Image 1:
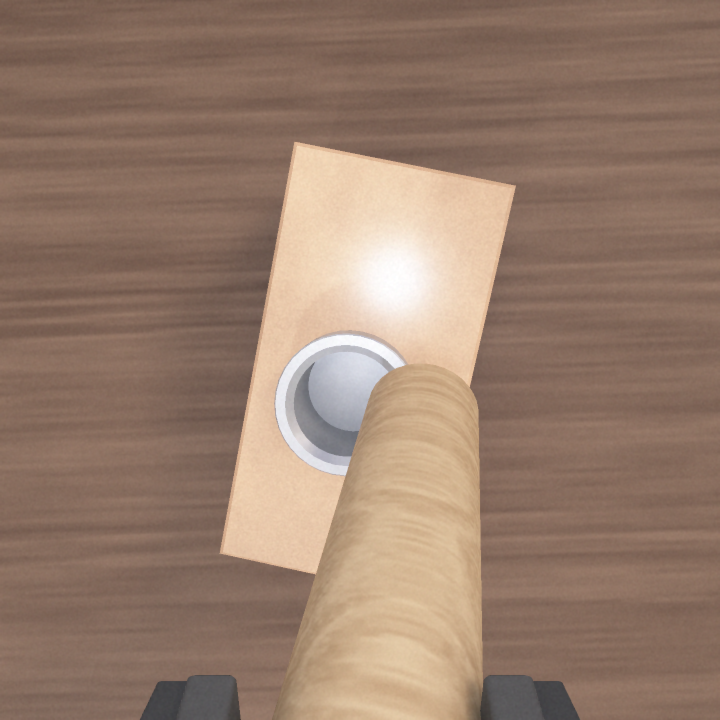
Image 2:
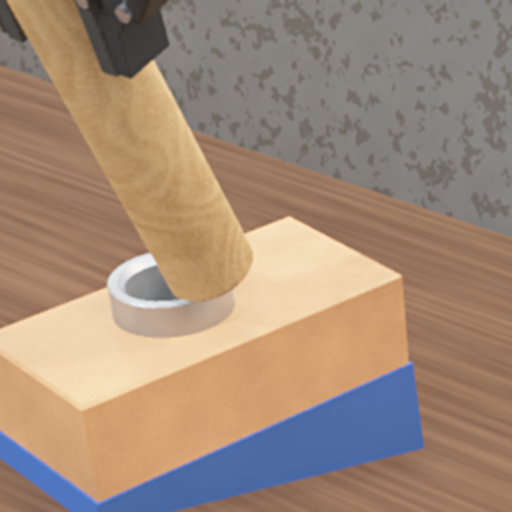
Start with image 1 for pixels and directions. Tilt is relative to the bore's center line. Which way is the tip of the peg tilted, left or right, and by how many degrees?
Right, 6 degrees
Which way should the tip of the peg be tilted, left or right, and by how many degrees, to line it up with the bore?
Left, 6 degrees
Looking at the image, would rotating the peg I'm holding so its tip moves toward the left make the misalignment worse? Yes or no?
No
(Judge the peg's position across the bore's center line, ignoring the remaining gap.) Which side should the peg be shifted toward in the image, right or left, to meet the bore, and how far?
Left, 19.8 mm
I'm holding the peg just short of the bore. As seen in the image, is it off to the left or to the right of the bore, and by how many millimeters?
To the right, 19.8 mm
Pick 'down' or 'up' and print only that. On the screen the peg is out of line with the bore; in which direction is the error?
up
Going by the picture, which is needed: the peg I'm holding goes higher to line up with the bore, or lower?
lower
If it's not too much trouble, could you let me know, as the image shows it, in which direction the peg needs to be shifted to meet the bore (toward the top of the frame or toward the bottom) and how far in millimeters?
Toward the bottom of the frame, 0.7 mm
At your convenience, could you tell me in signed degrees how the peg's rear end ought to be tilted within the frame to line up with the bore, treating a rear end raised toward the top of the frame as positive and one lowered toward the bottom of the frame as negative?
+18°
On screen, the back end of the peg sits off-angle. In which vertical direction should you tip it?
Up
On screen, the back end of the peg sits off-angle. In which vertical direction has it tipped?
Down
